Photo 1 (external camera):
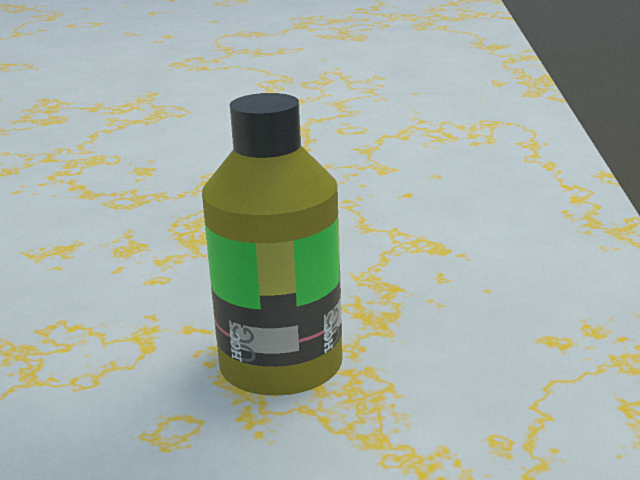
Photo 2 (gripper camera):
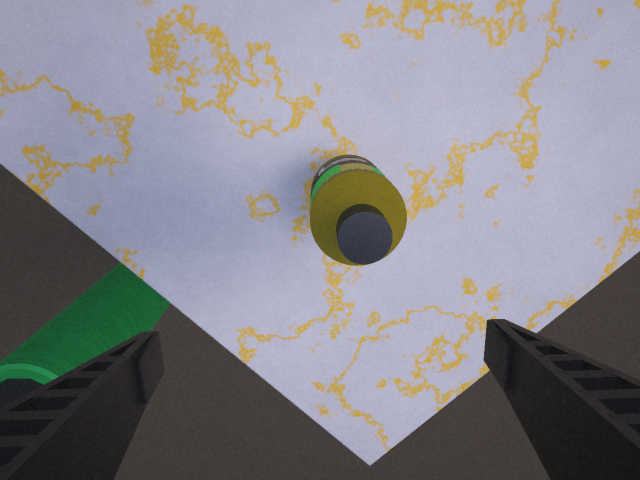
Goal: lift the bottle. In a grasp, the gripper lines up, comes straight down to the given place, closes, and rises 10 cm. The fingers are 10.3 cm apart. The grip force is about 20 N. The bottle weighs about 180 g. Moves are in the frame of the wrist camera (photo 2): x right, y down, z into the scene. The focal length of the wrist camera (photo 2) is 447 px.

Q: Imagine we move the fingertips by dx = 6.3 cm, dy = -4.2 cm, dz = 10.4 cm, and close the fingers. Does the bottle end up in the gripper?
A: No.
